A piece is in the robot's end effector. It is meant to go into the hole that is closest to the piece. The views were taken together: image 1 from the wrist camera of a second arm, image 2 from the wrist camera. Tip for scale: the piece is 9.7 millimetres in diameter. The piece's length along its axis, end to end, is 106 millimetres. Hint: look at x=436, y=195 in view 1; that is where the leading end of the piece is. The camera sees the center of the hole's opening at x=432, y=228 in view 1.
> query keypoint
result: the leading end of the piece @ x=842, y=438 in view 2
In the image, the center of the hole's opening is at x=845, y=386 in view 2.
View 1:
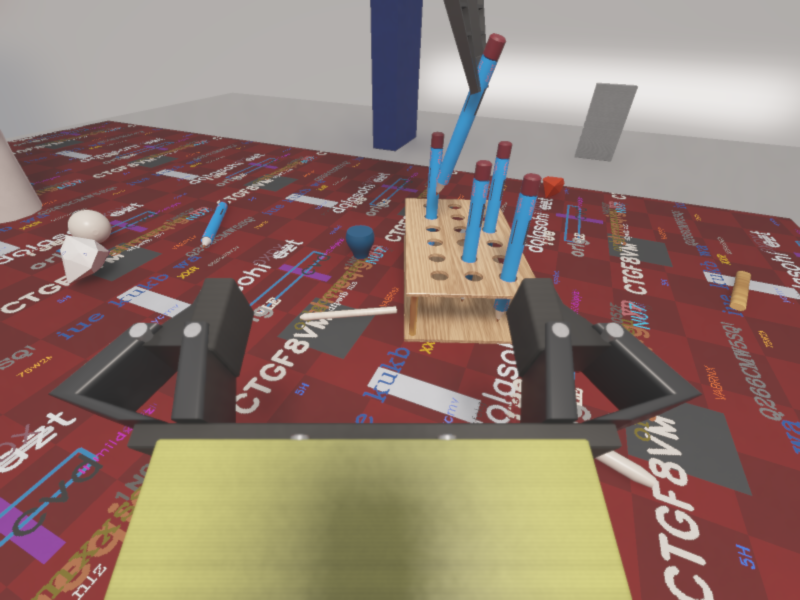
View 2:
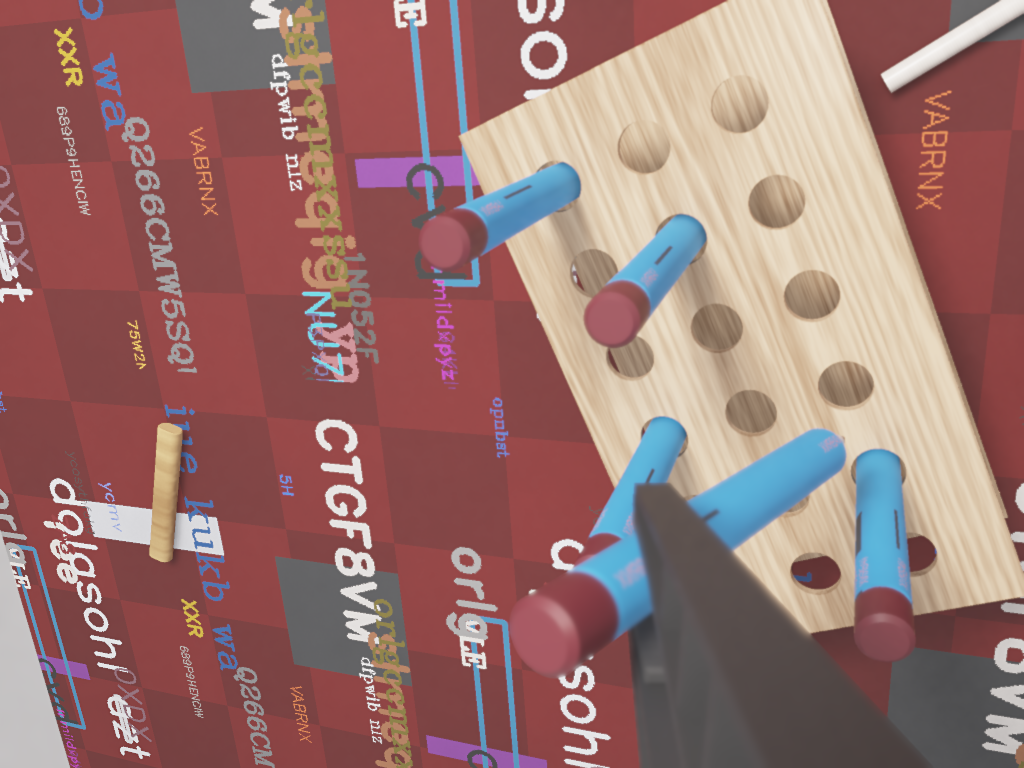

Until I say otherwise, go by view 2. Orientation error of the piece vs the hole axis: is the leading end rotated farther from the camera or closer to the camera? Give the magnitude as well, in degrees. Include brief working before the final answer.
Leading end at x=842, y=438
50 mm back along its center line: x=741, y=505
If it were straight, that would be at x=836, y=566
The difference has a component of 42.4 px closer to the camera
At about 5.59 px/mm, that's 42.4 / 5.59 = 7.6 mm
Its rear end leans asin(7.6 / 50) = 9° that way, so its leading end points farther from the camera
So: Farther, 9 deg
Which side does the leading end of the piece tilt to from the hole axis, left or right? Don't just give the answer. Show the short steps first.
Leading end at x=842, y=438
50 mm back along its center line: x=741, y=505
If it were straight, that would be at x=836, y=566
The difference has a component of 97.7 px left
At about 6.64 px/mm, that's 97.7 / 6.64 = 14.7 mm
Its rear end leans asin(14.7 / 50) = 17° that way, so its leading end points right
So: Right
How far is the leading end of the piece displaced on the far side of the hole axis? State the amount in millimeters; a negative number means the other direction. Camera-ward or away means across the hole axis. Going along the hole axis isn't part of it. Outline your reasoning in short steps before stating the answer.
View 2: leading end at x=842, y=438, hole at x=845, y=386
View 1: leading end at x=436, y=195, hole at x=432, y=228
Let g be the gap along the axis, d the offset away from view 2's camera, and s the offset to the right in view 2
s ≈ -0.2 mm
In view 2 it looks 10.7 mm out along the axis: 0.35 g + 0.94 d = 10.7
In view 1 it looks 25.4 mm out along the axis: 0.9 g + 0.43 d + 0.11 s = 25.4
Solving: g = 27.7 mm, d = 1.1 mm
So: 1.1
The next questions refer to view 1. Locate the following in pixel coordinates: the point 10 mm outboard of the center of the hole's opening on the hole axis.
x=433, y=217
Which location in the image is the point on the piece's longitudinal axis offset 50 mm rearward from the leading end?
x=460, y=133
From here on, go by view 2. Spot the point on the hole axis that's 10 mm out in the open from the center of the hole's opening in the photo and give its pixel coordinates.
x=845, y=401
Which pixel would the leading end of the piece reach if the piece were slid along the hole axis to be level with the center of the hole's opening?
x=844, y=390
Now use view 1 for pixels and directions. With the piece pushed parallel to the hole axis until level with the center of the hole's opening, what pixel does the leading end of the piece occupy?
x=433, y=228
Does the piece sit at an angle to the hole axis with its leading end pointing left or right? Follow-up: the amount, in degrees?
Left, 14 deg
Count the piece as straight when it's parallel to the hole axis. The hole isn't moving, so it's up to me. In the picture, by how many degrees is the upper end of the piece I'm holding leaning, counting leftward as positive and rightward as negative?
-14°
